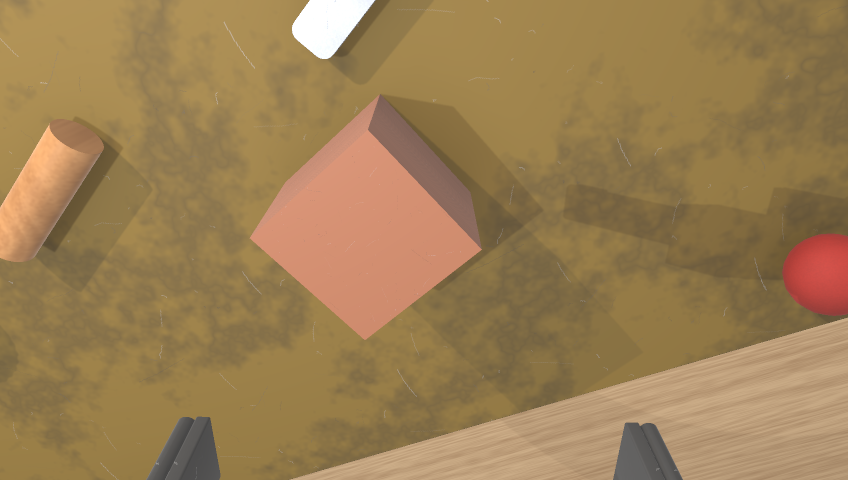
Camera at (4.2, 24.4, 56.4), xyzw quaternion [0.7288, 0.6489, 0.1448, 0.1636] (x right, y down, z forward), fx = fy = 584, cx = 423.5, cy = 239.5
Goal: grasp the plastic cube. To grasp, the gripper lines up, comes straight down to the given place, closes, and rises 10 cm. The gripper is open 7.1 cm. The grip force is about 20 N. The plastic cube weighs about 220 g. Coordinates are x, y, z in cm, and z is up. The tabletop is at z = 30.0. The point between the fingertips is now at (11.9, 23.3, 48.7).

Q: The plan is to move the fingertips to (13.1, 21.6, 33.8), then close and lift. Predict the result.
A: A finger hits the plastic cube on the way in.

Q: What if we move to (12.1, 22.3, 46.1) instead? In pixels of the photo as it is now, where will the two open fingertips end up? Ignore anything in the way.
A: (213, 370) and (536, 374)

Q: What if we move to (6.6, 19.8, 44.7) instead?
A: (41, 122) and (389, 127)
